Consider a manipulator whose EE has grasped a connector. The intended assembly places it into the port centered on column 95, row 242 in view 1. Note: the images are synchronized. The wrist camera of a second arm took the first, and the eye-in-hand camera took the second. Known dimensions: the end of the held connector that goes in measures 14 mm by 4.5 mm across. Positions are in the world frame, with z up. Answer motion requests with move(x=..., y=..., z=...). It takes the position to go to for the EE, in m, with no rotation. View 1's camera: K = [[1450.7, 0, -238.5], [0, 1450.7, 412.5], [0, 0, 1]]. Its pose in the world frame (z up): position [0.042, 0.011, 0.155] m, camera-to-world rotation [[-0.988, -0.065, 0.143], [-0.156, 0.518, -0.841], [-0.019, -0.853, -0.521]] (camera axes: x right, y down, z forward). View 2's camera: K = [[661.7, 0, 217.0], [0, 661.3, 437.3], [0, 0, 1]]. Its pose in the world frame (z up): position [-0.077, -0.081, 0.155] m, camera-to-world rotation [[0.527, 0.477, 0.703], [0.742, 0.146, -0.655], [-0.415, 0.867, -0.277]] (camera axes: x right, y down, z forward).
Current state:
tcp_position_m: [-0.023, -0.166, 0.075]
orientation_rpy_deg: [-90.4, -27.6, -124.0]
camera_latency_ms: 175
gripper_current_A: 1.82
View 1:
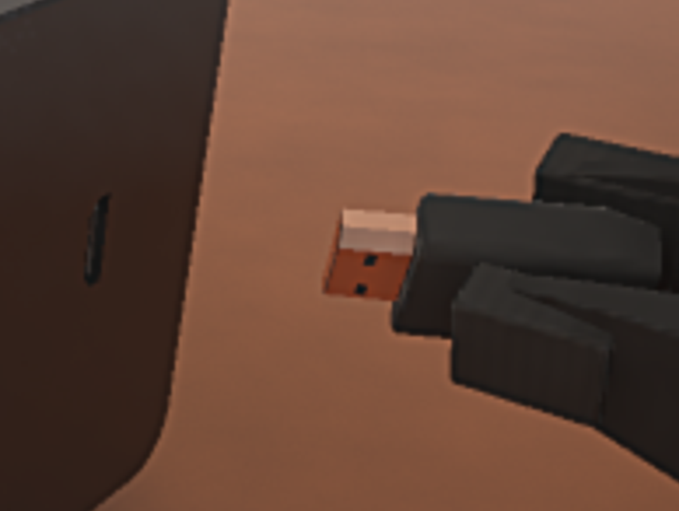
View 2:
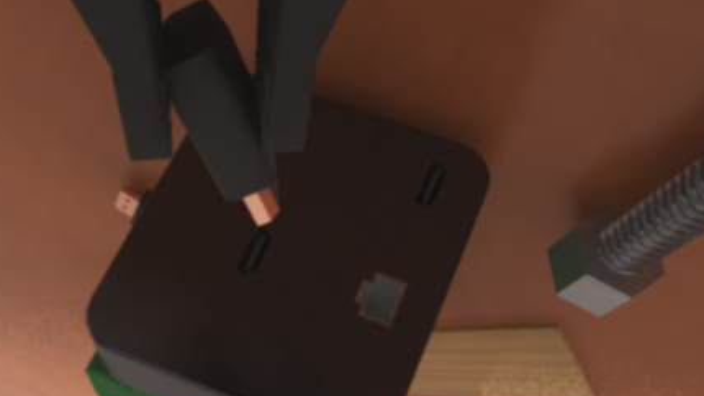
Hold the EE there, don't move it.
move(x=-0.023, y=-0.166, z=0.075)
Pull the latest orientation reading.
[-90.4, -27.6, -124.0]
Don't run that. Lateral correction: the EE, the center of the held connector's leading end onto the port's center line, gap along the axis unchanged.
move(x=-0.026, y=-0.171, z=0.064)
